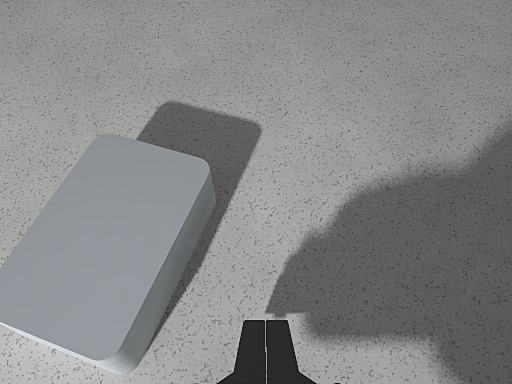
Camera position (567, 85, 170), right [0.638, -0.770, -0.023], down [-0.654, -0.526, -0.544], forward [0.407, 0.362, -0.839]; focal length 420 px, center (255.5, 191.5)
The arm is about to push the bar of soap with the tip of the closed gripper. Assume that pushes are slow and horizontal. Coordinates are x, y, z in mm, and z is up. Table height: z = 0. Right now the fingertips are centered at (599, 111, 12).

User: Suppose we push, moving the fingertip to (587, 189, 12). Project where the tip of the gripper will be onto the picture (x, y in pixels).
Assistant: (104, 234)

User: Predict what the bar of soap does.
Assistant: It slides along with almost no turn.
